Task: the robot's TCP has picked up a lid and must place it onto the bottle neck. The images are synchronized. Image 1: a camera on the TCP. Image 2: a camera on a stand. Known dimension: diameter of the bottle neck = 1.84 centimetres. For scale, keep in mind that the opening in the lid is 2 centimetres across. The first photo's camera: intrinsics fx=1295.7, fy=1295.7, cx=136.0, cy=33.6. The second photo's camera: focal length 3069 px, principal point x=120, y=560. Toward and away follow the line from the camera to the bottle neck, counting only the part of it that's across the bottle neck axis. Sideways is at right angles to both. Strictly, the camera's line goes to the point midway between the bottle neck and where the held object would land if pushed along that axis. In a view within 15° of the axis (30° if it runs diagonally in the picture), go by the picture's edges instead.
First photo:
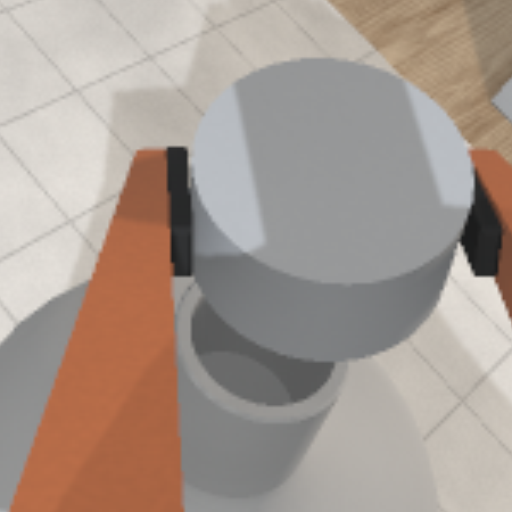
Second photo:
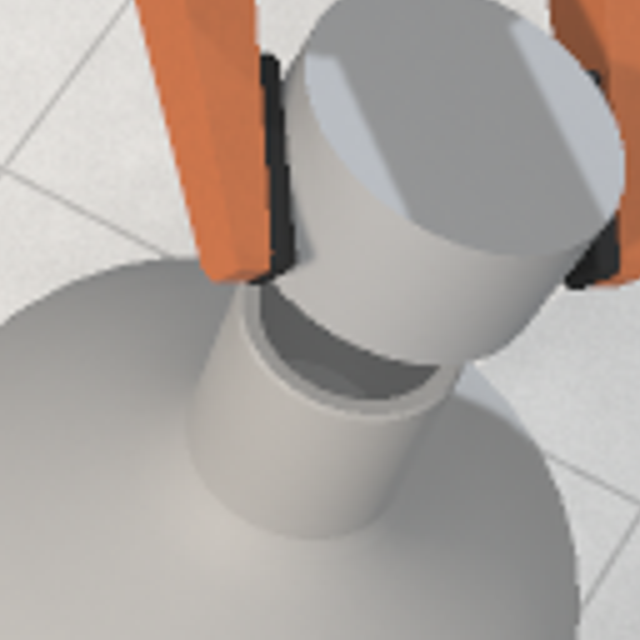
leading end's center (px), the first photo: x=316, y=246
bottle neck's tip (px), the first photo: x=264, y=336
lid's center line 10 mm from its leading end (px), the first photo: x=328, y=183
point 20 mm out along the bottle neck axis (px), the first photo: x=315, y=223
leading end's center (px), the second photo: x=388, y=229
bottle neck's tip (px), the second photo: x=354, y=317
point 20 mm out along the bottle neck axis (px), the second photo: x=430, y=156
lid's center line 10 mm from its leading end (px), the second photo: x=448, y=142
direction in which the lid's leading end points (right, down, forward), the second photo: [-0.35, 0.52, 0.78]
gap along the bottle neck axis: 13.9 mm
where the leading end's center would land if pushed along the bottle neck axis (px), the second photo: x=337, y=339
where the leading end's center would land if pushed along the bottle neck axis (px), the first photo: x=281, y=322

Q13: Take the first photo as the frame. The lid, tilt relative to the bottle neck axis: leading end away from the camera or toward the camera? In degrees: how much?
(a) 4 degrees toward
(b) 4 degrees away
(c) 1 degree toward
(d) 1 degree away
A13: b

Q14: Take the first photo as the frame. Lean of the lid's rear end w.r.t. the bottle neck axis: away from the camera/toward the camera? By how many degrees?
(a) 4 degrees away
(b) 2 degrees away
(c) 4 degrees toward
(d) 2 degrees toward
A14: c

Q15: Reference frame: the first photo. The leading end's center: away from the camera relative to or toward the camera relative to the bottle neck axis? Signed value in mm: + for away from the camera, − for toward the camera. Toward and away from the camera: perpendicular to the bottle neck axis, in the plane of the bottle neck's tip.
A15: 2.4

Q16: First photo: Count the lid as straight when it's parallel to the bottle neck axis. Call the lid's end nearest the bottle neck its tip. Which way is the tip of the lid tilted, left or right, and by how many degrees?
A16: Right, 8 degrees

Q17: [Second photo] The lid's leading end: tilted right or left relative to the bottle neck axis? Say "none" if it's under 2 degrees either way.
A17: left

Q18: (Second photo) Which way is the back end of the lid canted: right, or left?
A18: It's canted right.
